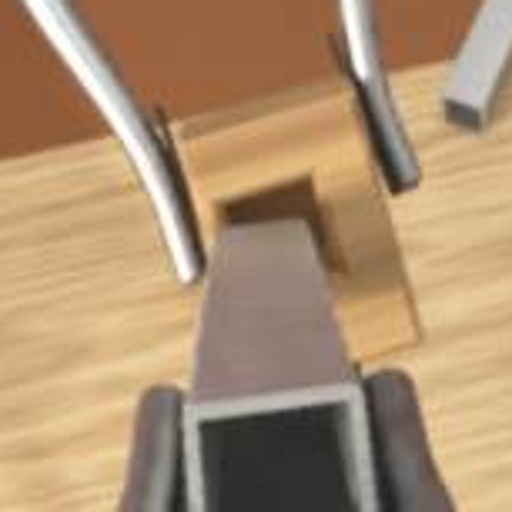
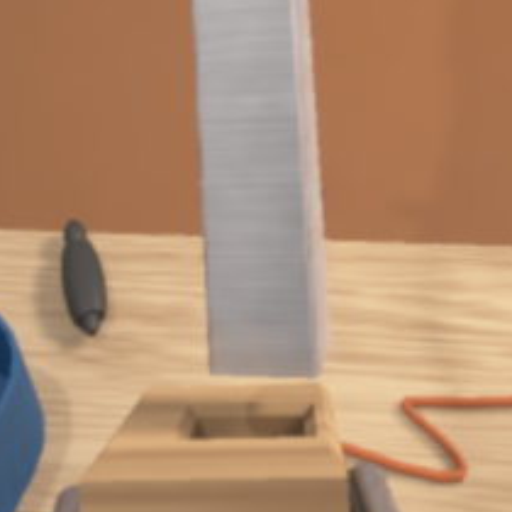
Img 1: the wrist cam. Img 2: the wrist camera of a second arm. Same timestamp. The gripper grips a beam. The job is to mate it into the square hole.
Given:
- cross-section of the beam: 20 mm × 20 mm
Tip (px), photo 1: (263, 275)
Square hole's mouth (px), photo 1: (280, 240)
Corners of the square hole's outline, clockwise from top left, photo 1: (221, 207), (313, 178), (339, 274), (247, 304)
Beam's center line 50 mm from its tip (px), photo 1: (269, 341)
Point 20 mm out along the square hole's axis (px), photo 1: (287, 274)
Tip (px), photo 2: (272, 357)
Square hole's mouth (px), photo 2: (247, 419)
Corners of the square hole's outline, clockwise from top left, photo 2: (197, 406), (303, 403), (305, 434), (184, 436)
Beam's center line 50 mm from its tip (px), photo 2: (257, 88)
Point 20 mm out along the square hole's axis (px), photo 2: (243, 301)
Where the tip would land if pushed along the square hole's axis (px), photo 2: (275, 415)
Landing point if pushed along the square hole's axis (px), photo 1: (261, 259)
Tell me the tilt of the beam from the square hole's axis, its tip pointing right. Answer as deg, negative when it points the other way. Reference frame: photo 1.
0.4
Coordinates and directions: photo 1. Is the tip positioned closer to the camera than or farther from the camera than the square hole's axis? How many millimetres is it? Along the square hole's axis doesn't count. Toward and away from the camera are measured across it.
Farther, 3 mm
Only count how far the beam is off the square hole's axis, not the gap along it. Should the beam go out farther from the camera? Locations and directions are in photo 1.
No
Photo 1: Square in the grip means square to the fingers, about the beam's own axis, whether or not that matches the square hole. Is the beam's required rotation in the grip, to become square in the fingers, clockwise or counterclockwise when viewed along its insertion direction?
Clockwise
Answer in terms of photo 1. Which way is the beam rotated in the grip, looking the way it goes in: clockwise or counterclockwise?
counterclockwise
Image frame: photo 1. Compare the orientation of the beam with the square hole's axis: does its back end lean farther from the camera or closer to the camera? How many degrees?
Closer, 8.1°
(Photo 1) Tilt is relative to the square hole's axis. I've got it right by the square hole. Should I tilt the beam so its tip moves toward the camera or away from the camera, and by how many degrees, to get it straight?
Tip toward the camera, 8.1°
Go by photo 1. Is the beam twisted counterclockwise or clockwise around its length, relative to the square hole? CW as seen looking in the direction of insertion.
Clockwise
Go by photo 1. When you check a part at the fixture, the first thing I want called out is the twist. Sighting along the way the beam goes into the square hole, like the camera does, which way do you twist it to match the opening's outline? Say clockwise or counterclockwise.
counterclockwise
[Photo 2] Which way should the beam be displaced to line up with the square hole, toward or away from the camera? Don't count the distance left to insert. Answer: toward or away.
toward
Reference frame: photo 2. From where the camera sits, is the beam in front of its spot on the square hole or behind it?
behind
